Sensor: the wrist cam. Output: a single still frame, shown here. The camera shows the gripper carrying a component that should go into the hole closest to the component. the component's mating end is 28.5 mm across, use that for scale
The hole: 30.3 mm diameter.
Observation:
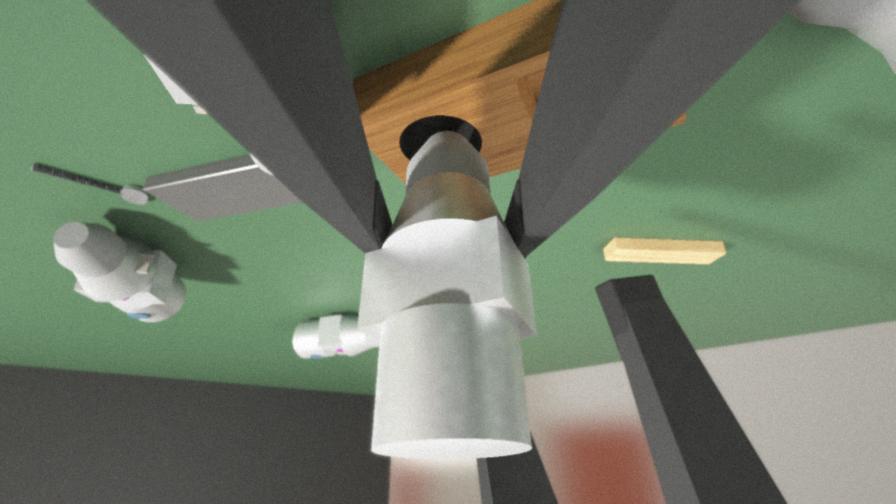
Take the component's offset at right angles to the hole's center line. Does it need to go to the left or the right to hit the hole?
left
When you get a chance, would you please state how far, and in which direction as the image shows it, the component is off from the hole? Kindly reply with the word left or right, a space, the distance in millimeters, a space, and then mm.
right 2.4 mm
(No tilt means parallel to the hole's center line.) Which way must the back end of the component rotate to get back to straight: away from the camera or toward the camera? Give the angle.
Away from the camera, 7°
